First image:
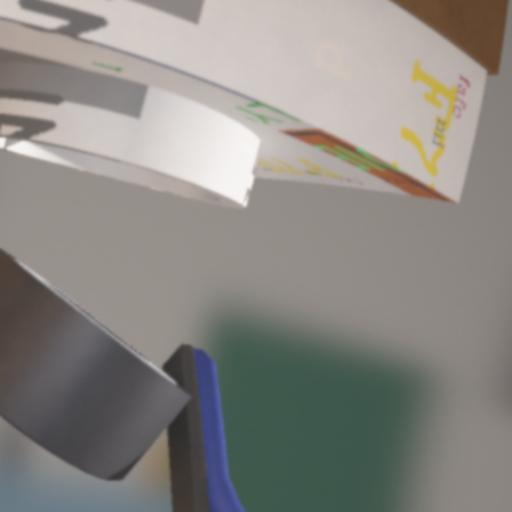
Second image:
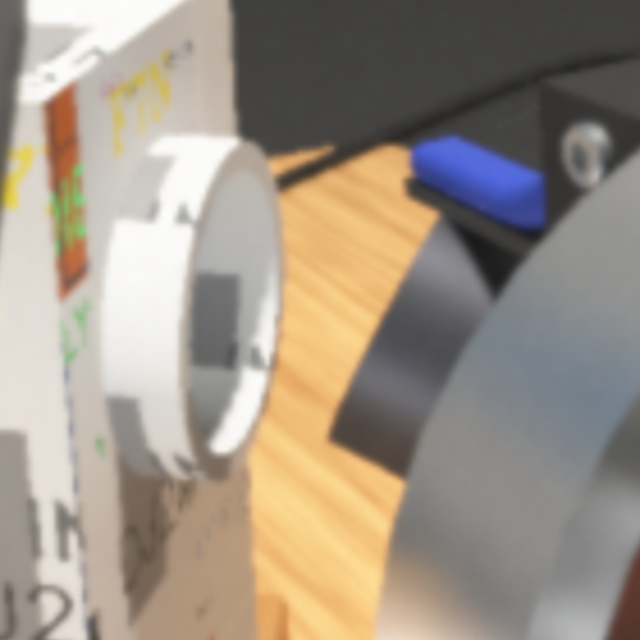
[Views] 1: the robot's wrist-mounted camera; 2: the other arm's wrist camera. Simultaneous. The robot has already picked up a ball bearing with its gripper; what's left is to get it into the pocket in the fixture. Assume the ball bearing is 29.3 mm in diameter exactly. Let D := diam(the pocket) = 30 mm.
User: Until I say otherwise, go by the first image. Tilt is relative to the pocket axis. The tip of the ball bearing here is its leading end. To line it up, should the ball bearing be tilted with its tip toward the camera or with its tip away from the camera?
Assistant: Tilt it 9° with its tip toward the camera.
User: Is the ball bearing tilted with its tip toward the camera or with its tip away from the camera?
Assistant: It's tilted 9° with its tip away from the camera.
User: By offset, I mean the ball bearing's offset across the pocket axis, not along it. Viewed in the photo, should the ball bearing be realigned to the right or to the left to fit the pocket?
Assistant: Left
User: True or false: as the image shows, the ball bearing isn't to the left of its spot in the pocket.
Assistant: True
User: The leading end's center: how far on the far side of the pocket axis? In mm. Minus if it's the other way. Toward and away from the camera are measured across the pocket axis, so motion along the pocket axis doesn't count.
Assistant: -3
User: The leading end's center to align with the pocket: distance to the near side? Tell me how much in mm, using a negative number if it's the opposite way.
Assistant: -3
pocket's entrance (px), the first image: (101, 167)
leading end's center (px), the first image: (96, 320)
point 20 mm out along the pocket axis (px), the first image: (61, 320)
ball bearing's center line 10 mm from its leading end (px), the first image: (46, 384)
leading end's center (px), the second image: (394, 313)
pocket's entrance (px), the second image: (235, 311)
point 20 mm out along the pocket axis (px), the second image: (420, 327)
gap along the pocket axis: 18 mm
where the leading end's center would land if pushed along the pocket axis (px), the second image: (221, 299)
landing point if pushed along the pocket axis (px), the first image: (135, 175)
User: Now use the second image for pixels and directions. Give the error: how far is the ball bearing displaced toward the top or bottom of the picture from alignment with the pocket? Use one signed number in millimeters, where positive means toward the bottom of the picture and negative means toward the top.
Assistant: -1 mm
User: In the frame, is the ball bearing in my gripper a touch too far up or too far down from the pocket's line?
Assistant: up
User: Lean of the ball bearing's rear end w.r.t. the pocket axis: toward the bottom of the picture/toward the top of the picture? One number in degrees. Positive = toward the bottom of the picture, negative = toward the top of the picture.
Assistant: 23
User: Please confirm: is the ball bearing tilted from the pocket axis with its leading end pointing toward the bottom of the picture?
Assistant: no
